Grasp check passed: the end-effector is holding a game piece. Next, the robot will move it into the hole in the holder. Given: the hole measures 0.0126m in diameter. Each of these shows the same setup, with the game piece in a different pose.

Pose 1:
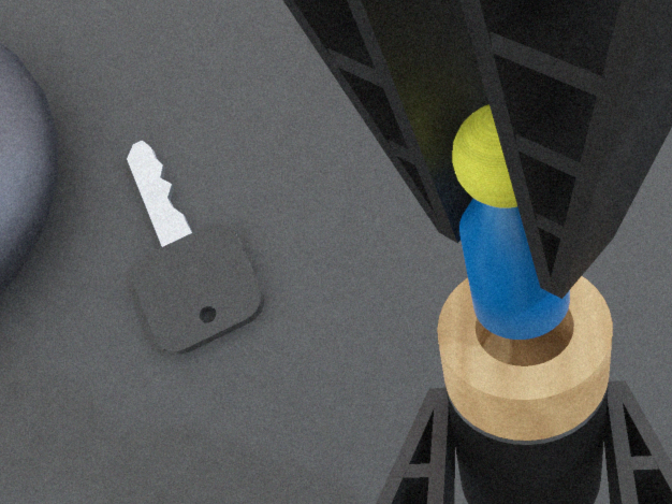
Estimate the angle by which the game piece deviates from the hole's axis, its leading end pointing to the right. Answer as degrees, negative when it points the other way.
+2
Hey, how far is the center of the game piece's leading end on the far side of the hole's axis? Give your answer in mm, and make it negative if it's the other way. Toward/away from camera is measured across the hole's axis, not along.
+2
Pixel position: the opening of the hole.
x=524, y=325
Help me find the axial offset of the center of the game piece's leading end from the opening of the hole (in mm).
3 mm

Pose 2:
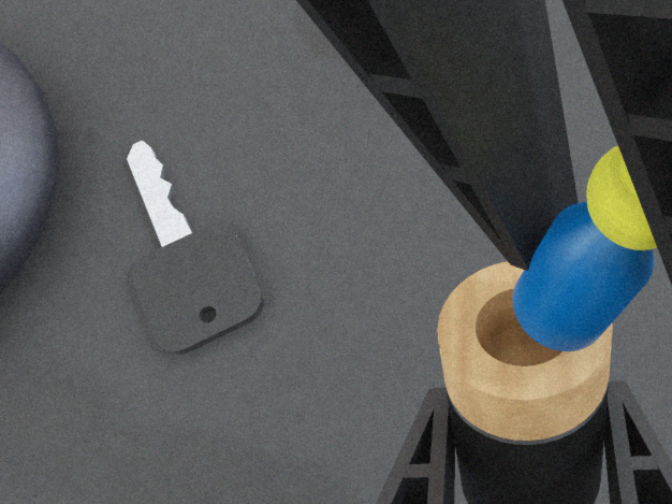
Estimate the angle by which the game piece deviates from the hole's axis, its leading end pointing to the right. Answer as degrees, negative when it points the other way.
-18
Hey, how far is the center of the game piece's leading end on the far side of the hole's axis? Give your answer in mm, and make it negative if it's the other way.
-1
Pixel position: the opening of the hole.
x=524, y=325
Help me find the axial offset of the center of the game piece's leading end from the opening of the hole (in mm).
4 mm

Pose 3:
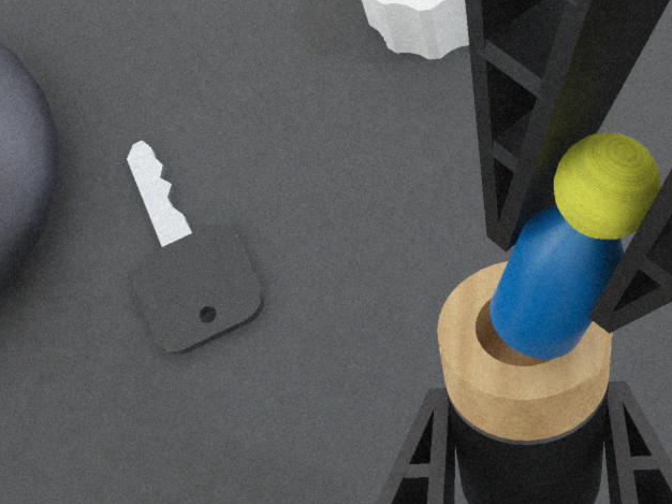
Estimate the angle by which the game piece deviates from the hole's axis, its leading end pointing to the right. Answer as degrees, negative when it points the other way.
-17
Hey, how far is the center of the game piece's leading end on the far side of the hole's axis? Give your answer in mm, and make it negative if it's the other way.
-1
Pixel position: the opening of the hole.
x=524, y=325
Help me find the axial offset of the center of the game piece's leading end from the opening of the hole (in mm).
2 mm

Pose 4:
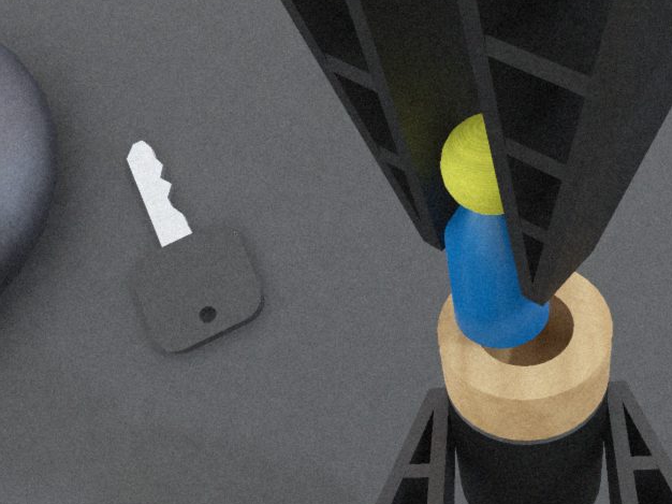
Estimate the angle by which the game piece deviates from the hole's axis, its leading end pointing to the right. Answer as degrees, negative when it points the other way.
0
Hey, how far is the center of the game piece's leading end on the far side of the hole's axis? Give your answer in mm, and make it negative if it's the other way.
+2
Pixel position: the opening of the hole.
x=524, y=325
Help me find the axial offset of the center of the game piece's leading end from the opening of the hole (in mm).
0 mm
